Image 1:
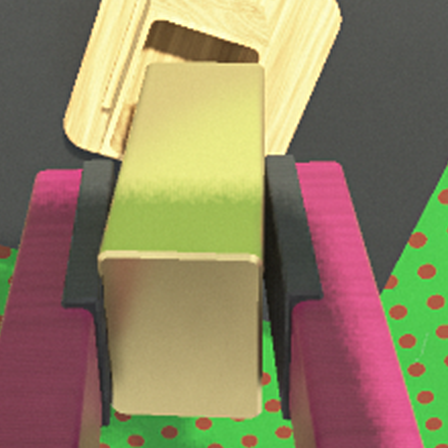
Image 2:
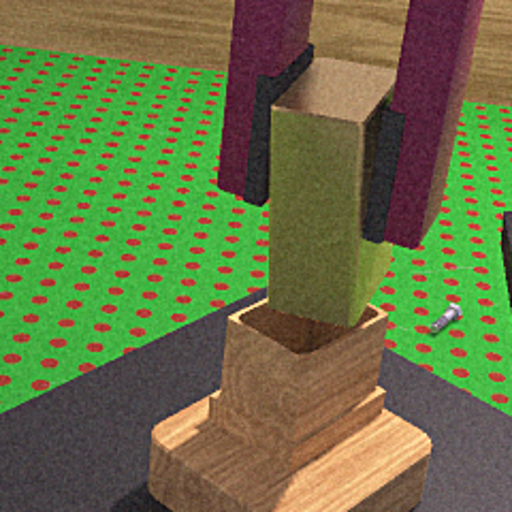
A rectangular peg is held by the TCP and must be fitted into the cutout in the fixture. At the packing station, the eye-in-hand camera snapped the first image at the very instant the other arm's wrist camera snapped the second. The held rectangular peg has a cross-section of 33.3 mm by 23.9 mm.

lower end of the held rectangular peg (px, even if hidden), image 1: [206, 131]
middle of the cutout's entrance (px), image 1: [183, 101]
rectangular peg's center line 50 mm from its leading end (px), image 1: [187, 303]
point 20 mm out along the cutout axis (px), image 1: [180, 146]
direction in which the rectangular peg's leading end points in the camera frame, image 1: [0.07, -0.45, 0.89]
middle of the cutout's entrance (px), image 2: [309, 315]
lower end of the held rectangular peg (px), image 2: [330, 286]
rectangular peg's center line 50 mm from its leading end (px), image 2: [338, 118]
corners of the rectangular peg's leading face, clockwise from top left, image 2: [312, 248], [389, 266], [351, 328], [268, 308]
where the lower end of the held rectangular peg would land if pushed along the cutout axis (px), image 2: [325, 323]
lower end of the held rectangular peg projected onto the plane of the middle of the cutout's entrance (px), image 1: [207, 106]
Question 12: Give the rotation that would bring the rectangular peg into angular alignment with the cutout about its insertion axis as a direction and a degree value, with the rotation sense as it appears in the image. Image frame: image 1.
clockwise 20 deg
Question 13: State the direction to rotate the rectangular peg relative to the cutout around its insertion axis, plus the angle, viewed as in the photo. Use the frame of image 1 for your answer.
clockwise, 20°
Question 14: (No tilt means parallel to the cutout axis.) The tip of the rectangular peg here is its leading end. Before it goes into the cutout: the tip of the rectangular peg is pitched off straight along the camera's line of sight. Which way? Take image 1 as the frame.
Toward the lens
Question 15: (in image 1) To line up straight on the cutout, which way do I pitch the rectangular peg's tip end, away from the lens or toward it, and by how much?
Away from the lens, 5°
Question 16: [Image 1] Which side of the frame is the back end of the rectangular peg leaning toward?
Left
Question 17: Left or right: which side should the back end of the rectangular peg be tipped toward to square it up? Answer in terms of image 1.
Right
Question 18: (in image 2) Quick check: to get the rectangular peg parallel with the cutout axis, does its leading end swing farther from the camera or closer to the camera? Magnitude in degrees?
closer, 4°
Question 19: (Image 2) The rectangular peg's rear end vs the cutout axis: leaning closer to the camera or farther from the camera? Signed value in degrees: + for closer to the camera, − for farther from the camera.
+4
